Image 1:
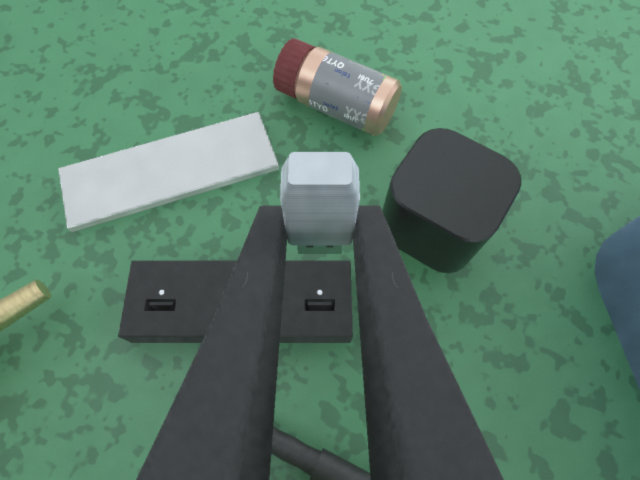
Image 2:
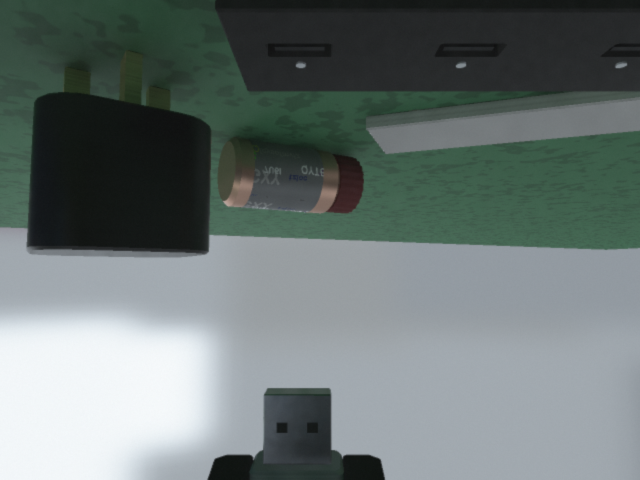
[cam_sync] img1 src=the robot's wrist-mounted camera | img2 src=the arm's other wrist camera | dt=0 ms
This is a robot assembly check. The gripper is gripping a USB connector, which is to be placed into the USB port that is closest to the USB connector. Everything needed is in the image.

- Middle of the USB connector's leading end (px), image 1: (319, 246)
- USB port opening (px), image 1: (319, 305)
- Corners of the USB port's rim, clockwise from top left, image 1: (304, 299), (335, 299), (335, 311), (304, 311)
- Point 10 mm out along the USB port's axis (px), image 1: (319, 298)
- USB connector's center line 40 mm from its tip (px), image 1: (320, 168)
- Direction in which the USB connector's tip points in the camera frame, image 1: [0.00, 0.39, 0.92]
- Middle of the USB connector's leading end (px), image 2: (298, 390)
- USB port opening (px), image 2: (299, 50)
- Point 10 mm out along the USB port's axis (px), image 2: (299, 101)
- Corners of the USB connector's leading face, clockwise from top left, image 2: (266, 387), (330, 387), (331, 394), (263, 394)
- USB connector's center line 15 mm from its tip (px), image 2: (297, 477)
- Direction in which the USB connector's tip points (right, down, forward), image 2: [0.00, -1.00, 0.08]
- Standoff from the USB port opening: 63.8 mm
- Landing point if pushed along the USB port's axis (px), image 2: (299, 50)
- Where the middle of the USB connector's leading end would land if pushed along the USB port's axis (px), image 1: (319, 305)
